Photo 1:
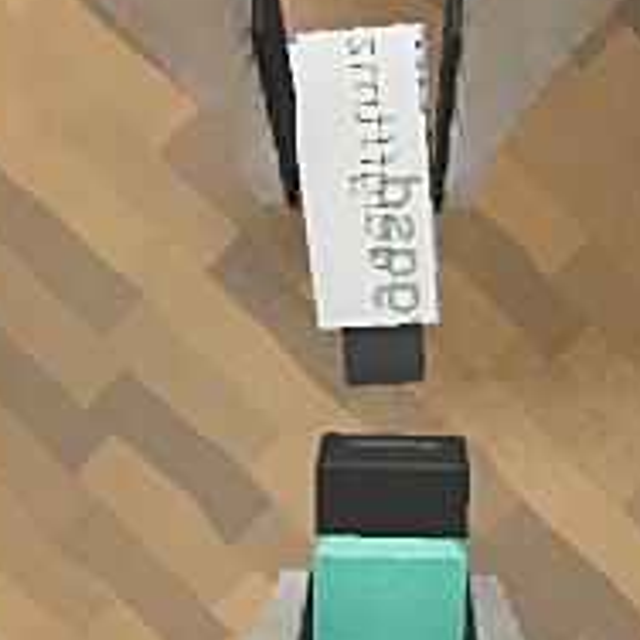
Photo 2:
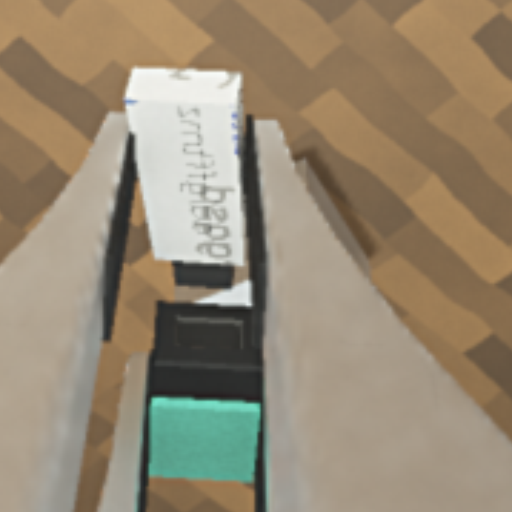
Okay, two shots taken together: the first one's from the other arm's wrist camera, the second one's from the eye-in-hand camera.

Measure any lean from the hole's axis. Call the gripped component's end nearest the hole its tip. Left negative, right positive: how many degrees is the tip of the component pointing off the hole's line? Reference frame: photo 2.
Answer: 7°
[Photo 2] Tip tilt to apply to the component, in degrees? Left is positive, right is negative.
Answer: +7°
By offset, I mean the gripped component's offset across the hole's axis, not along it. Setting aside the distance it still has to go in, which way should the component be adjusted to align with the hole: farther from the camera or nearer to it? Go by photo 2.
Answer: Nearer
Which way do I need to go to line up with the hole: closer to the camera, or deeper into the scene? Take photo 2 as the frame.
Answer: Closer to the camera.
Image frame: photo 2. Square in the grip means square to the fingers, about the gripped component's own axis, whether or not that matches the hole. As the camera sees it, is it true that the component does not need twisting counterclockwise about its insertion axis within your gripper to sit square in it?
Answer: No
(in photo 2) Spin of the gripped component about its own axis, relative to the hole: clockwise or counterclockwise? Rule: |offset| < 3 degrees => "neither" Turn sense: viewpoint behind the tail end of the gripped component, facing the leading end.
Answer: Clockwise
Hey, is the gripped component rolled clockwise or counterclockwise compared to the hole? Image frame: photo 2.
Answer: Clockwise
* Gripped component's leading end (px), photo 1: [386, 380]
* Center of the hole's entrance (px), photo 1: [393, 447]
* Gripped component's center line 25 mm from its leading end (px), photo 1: [360, 88]
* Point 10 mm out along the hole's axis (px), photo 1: [396, 332]
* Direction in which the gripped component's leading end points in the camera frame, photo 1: [0.09, 0.98, 0.20]
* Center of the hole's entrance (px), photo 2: [209, 332]
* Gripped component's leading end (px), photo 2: [205, 278]
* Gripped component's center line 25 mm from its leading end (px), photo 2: [187, 120]
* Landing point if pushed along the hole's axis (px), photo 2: [203, 306]
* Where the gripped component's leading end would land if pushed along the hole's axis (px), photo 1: [385, 435]
